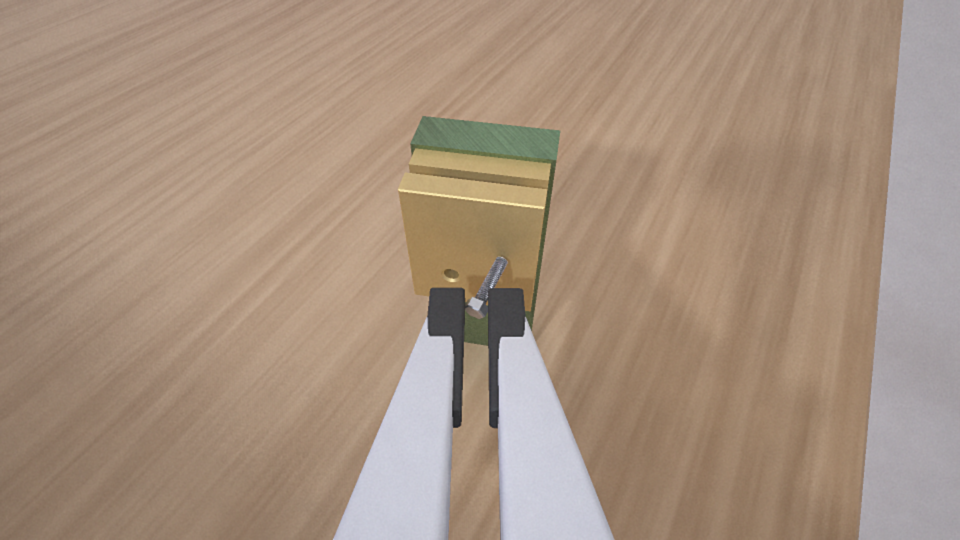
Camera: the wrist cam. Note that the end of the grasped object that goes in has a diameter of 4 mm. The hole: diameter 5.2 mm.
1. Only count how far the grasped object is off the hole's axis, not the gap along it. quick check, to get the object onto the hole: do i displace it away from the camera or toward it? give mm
away from the camera, 14.7 mm
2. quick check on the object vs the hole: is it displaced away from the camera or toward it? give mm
toward the camera, 14.7 mm
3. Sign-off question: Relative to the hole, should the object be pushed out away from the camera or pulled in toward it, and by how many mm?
Out away from the camera, 14.7 mm
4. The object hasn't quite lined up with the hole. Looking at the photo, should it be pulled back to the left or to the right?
It should be pulled back to the left.
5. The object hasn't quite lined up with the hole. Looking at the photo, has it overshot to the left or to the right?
It has overshot to the right.
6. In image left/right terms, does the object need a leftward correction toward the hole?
Yes
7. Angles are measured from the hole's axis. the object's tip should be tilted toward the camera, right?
no
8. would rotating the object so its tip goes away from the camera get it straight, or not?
yes
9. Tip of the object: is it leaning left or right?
Right.
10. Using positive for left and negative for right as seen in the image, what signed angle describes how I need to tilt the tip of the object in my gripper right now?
14°
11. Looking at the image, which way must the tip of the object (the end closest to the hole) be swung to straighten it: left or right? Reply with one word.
left
